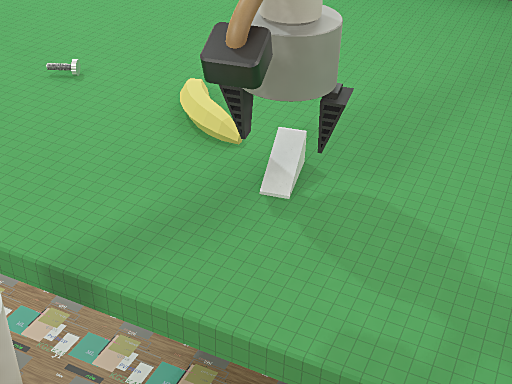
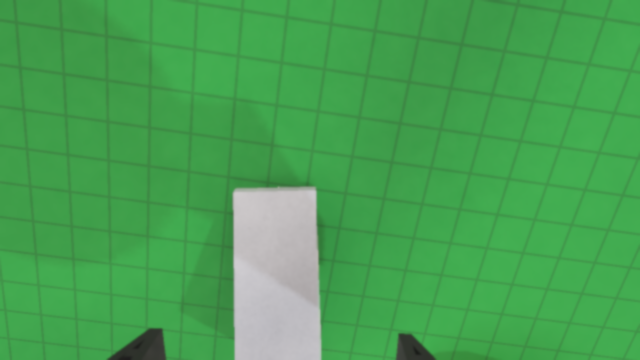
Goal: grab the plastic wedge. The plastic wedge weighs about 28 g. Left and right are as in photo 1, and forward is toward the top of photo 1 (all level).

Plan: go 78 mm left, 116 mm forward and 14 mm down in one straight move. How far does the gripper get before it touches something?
About 24 mm
